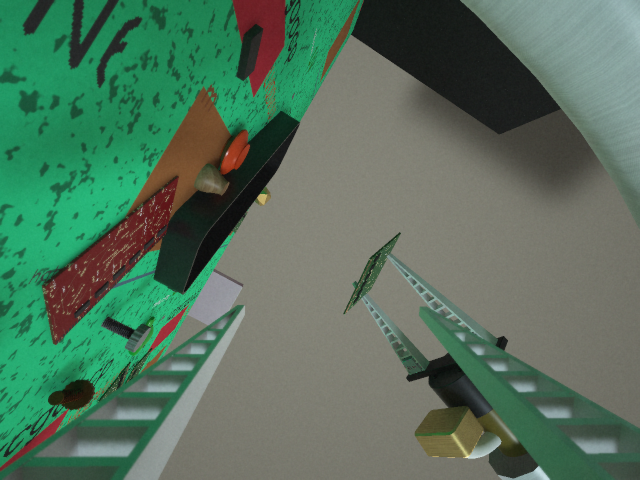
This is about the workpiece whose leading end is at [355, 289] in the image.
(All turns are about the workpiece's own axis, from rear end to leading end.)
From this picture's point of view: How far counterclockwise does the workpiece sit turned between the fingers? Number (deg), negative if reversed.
16
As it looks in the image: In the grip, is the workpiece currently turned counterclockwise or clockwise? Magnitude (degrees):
16° counterclockwise
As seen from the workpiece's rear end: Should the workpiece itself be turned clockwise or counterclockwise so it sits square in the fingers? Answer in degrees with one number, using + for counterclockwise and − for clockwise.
16
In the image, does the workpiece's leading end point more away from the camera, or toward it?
toward
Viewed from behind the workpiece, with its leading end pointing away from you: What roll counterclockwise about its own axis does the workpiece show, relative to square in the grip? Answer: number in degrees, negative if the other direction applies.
-16
